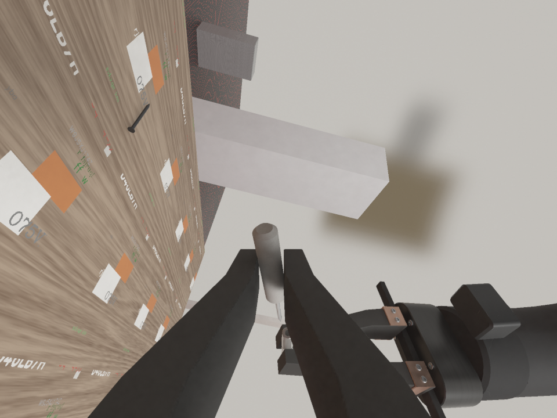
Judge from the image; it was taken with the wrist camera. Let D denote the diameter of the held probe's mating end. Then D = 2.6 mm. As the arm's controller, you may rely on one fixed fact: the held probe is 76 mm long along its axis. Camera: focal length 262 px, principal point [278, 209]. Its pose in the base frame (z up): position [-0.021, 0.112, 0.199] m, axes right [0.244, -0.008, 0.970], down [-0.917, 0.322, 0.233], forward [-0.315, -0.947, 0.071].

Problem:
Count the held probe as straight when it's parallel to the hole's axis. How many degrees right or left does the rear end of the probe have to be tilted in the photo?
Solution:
6° right.

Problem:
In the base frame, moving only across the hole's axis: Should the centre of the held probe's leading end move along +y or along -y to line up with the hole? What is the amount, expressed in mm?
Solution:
5.1 mm -y

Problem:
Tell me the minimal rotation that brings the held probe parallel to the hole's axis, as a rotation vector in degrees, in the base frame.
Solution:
[3, -6, 3]

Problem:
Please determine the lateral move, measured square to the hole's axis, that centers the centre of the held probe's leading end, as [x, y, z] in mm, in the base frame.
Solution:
[3.2, -5.1, 4.7]

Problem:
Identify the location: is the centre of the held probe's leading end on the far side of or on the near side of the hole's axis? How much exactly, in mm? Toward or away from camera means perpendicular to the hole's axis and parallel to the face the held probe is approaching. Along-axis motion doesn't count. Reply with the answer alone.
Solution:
5.7 mm to the near side

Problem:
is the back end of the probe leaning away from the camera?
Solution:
yes

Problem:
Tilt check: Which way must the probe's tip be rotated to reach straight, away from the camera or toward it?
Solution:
The tip must be rotated 3° away from the camera.

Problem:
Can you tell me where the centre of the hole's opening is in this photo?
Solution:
[287, 332]

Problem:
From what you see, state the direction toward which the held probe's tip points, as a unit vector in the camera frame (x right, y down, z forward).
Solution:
[0.10, 0.80, 0.59]

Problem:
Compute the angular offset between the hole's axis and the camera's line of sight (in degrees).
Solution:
25

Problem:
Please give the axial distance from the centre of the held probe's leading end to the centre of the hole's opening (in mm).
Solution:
27.2

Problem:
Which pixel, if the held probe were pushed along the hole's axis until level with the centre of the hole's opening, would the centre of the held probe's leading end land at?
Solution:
[280, 340]
